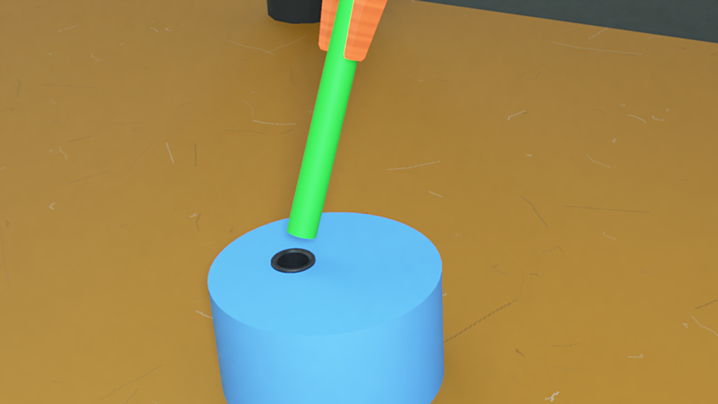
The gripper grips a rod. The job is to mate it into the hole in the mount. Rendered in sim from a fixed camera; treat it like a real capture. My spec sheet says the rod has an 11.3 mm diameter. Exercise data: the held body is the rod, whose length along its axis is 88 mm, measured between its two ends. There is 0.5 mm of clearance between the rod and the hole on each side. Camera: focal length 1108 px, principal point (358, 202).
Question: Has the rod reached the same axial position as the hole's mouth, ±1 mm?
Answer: No
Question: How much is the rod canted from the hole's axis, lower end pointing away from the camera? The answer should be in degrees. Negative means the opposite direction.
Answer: -13
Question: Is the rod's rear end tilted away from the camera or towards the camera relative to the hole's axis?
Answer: Away
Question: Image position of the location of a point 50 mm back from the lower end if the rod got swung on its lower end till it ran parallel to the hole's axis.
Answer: (290, 108)
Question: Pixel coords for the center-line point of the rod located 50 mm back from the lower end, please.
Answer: (331, 102)
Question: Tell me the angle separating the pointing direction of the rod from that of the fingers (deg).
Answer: 0°
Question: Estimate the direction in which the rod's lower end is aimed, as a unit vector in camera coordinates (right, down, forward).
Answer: [-0.23, 0.95, 0.23]
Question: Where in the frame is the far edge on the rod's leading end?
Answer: (300, 229)
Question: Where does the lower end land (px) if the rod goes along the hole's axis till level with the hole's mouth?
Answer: (303, 258)
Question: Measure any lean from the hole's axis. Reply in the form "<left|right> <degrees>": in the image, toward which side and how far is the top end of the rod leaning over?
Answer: right 18
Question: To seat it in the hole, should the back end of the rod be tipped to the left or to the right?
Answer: left
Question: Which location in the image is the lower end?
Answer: (301, 233)
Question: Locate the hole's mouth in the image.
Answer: (292, 258)
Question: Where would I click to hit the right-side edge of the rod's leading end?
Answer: (316, 236)
